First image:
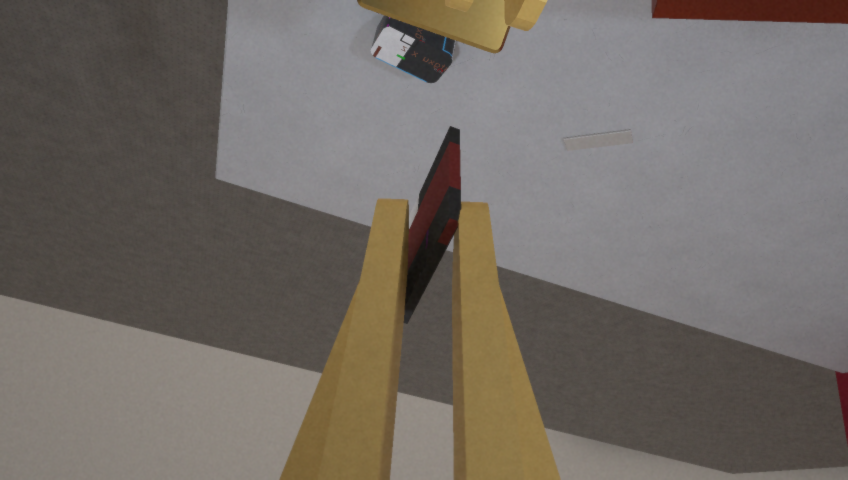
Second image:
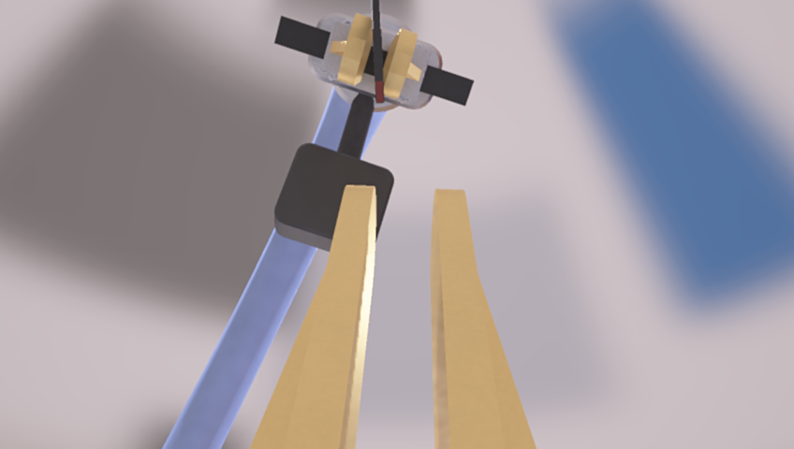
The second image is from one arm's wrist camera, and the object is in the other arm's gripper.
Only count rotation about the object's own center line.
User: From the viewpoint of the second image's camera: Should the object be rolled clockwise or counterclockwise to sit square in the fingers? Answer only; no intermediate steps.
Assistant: clockwise

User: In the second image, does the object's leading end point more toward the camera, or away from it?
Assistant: toward
